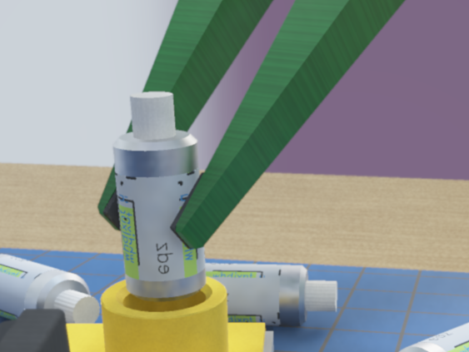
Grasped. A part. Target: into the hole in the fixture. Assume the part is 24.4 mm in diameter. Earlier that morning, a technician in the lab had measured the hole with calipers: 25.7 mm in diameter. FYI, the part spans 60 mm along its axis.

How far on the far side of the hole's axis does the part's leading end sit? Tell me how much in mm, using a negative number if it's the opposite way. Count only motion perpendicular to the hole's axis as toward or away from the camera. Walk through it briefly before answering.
Leading end at (167, 289), hole at (164, 293)
Gap along the axis ≈ 1.4 mm
Pushed straight in, it lands at (167, 293)
Its miss has a component of 0.5 px toward the camera
Scale that way ≈ 1.17 px/mm
Offset = 0.5 / 1.17 = 0.4 mm
Final answer: -0.4
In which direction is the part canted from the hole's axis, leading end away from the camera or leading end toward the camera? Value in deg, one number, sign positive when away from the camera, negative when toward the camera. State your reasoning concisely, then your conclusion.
Leading end at (167, 289)
50 mm back along its center line: (154, 130)
If it were straight, that would be at (157, 131)
The difference has a component of 0.9 px away from the camera
At about 0.68 px/mm, that's 0.9 / 0.68 = 1.3 mm
Its rear end leans asin(1.3 / 50) = 1° that way, so its leading end points toward the camera
Final answer: -1
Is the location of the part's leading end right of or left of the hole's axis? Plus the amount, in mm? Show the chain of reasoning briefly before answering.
Leading end at (167, 289), hole at (164, 293)
Gap along the axis ≈ 1.4 mm
Pushed straight in, it lands at (167, 293)
Its miss has a component of 2.9 px right
Scale that way ≈ 3.27 px/mm
Offset = 2.9 / 3.27 = 0.9 mm
Final answer: right, 0.9 mm
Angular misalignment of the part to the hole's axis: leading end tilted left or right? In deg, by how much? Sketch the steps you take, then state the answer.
Leading end at (167, 289)
50 mm back along its center line: (154, 130)
If it were straight, that would be at (157, 131)
The difference has a component of 3.7 px left
At about 3.48 px/mm, that's 3.7 / 3.48 = 1.1 mm
Its rear end leans asin(1.1 / 50) = 1° that way, so its leading end points right
Final answer: right, 1°
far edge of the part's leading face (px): (166, 279)
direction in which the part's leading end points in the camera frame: [0.01, 0.95, 0.32]
